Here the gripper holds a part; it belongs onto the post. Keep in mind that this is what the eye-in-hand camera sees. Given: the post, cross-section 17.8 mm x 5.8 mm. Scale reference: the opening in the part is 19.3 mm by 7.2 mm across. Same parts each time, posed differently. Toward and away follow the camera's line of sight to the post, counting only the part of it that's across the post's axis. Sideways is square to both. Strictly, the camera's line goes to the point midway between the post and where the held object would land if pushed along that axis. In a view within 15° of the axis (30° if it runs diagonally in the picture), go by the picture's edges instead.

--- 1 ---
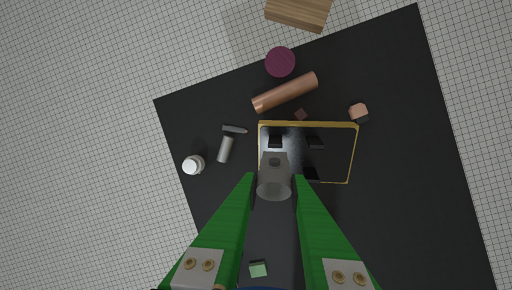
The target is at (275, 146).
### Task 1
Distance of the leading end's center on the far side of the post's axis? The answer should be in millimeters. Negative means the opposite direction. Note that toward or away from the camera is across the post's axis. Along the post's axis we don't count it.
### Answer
0
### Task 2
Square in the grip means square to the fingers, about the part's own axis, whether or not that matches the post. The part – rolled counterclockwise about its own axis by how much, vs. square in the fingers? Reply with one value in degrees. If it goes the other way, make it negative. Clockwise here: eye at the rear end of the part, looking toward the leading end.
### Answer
0
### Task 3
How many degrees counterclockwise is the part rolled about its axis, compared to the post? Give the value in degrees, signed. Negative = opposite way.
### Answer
0
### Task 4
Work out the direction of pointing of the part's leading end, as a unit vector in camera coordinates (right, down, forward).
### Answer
[0.09, -0.37, 0.92]

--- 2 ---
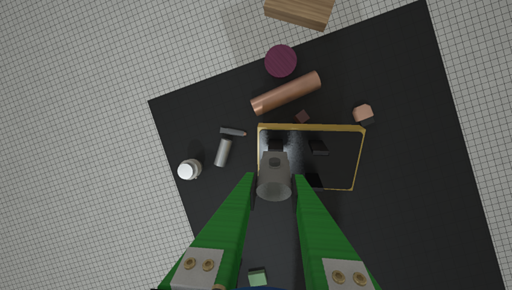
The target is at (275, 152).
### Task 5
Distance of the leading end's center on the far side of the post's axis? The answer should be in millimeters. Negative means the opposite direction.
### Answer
0
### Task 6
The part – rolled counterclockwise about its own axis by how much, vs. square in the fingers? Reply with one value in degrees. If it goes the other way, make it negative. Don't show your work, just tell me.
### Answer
0
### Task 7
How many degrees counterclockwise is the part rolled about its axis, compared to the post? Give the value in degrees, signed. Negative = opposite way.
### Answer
0
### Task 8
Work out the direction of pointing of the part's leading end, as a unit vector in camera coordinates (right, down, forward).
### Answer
[0.10, -0.38, 0.92]

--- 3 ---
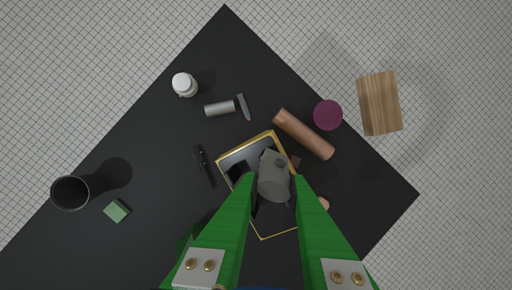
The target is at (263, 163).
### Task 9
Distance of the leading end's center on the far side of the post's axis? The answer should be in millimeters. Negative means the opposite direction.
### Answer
-13
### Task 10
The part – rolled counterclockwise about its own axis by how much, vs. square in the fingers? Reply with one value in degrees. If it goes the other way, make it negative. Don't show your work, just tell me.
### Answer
-23
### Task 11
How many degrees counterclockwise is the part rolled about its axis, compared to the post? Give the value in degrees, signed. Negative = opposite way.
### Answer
+37
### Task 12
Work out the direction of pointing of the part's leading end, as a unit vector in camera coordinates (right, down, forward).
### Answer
[0.09, -0.37, 0.92]

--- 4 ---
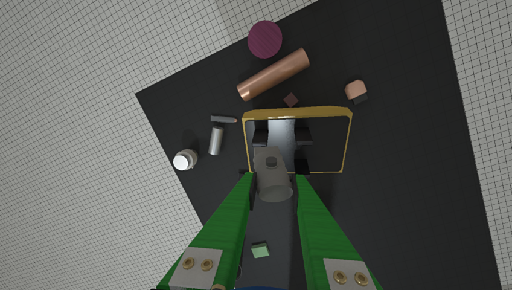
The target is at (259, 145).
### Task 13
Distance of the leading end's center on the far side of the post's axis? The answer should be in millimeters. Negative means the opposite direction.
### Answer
-2
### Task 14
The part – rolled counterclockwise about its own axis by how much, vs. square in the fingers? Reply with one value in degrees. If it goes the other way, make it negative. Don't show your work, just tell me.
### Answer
0
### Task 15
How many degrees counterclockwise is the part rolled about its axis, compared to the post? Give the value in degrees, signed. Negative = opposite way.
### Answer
-4
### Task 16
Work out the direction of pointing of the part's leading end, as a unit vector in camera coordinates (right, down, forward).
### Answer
[-0.09, -0.49, 0.87]

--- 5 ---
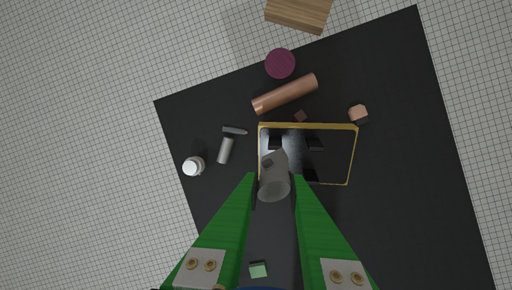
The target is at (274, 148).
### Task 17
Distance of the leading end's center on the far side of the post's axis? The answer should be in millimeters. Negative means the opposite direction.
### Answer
-3
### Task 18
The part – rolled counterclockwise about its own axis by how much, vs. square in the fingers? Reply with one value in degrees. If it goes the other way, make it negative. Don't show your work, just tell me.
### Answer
+29
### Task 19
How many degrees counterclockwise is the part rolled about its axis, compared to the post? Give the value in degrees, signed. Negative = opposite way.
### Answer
+29
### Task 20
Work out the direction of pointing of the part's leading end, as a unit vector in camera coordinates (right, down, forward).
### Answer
[0.09, -0.37, 0.92]

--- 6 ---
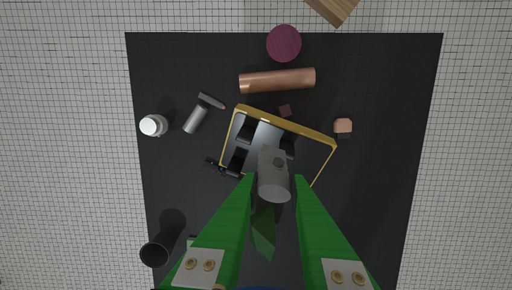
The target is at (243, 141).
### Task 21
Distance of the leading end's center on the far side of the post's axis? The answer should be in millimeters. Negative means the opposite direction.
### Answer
+1
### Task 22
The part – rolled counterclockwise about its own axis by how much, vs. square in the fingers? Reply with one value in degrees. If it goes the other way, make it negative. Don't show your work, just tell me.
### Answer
-20
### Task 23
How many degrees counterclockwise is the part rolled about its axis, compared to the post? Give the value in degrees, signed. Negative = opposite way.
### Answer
-1
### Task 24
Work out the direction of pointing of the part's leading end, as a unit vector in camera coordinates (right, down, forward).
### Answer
[0.04, -0.49, 0.87]
